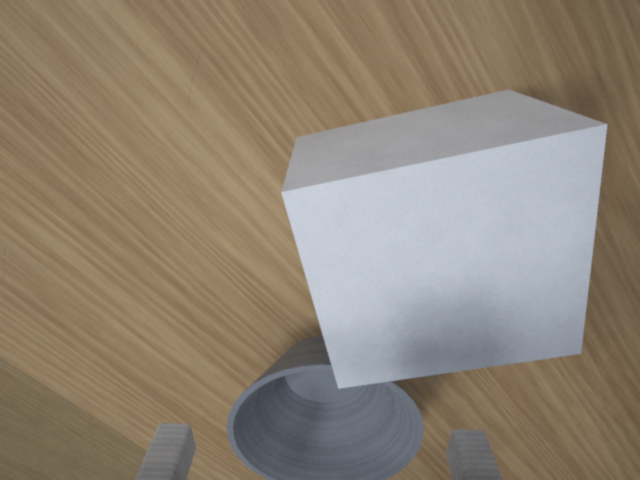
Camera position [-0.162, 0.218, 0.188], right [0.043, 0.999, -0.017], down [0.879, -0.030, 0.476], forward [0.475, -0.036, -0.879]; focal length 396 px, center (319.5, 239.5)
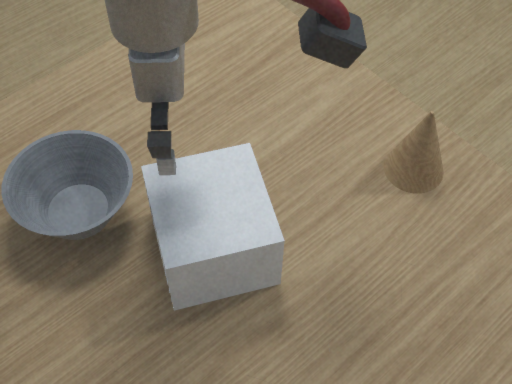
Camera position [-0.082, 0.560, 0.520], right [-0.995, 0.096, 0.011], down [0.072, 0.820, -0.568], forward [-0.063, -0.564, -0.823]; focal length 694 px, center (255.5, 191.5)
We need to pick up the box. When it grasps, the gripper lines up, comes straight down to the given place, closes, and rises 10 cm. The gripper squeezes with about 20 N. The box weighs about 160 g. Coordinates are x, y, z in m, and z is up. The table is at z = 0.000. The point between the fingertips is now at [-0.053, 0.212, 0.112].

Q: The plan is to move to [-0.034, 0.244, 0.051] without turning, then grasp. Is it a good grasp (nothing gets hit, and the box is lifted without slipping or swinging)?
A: No
